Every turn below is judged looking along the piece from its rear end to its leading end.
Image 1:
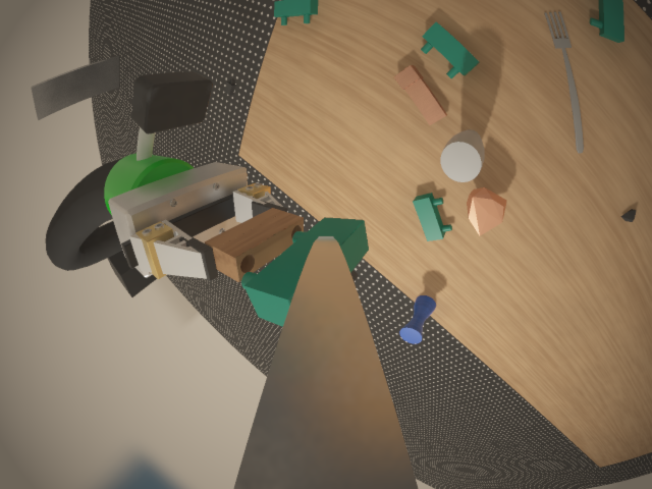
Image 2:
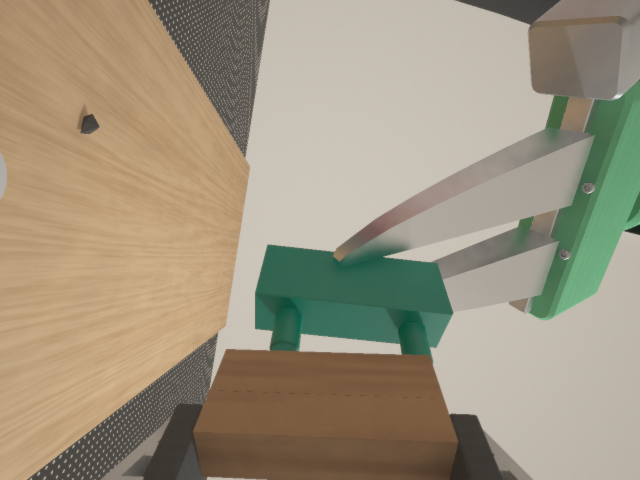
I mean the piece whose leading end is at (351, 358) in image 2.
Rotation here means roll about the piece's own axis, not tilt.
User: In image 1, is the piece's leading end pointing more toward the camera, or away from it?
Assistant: Away
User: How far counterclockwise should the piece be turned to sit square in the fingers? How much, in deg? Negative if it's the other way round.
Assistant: -6.4
